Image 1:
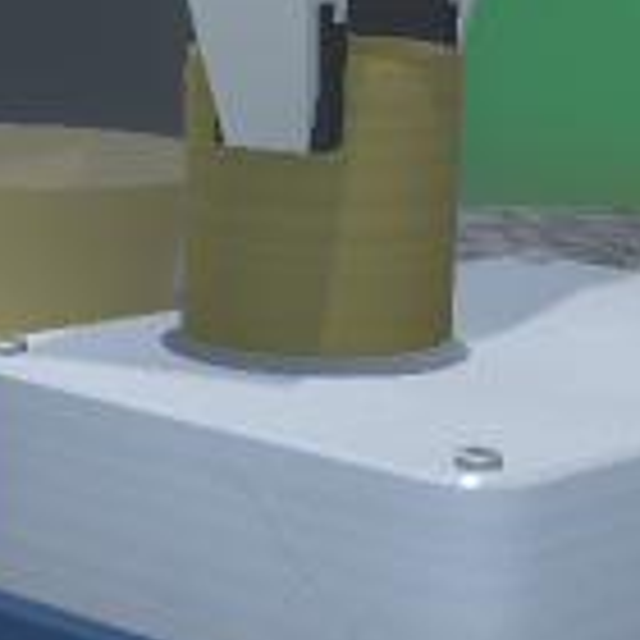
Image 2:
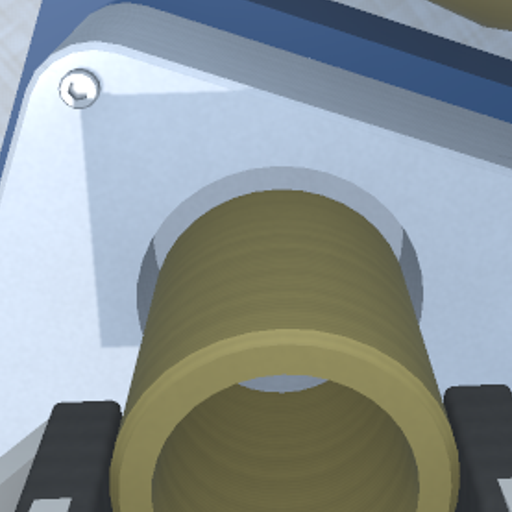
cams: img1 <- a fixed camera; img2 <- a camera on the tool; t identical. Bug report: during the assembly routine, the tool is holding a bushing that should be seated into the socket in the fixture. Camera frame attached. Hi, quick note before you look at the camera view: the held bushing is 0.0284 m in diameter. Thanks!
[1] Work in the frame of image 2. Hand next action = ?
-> It's lined up and straight, so slide it straight in.
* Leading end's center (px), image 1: [316, 330]
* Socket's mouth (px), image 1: [315, 344]
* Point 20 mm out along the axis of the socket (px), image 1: [323, 154]
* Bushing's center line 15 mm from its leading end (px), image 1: [320, 187]
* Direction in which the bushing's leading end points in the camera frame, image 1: [-0.03, 0.97, 0.24]
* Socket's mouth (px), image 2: [280, 300]
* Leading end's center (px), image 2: [281, 307]
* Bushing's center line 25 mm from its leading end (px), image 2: [285, 455]
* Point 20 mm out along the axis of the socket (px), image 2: [284, 410]
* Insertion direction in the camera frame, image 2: [-0.04, -0.25, 0.97]
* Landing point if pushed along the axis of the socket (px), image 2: [280, 300]
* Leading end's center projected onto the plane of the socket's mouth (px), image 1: [315, 344]
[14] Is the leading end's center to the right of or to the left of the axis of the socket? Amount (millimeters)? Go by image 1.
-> 0.0 mm
